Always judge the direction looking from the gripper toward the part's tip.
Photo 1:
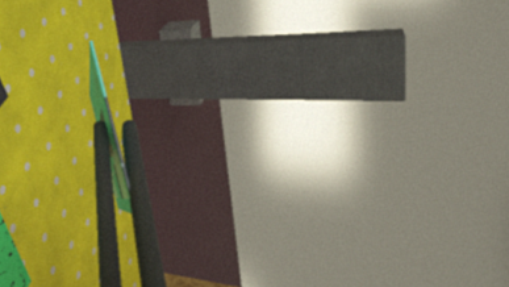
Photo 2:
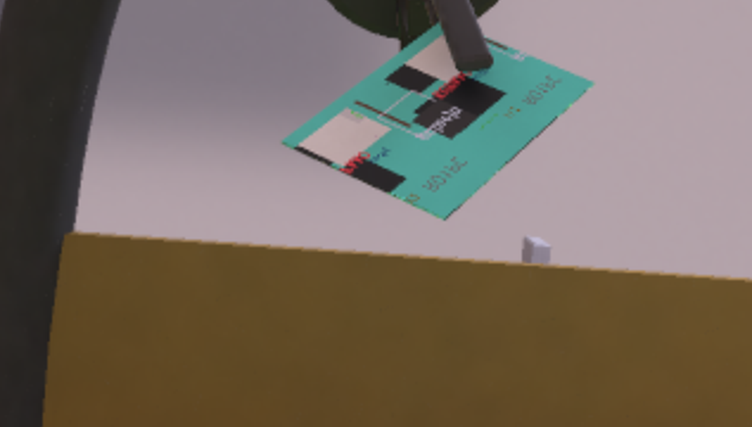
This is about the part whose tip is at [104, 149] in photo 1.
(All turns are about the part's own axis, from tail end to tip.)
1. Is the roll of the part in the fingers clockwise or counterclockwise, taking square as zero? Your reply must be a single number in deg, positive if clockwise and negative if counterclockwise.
-12

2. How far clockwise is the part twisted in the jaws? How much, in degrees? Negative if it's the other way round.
-12

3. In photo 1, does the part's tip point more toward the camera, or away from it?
away

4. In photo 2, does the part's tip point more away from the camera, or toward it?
toward
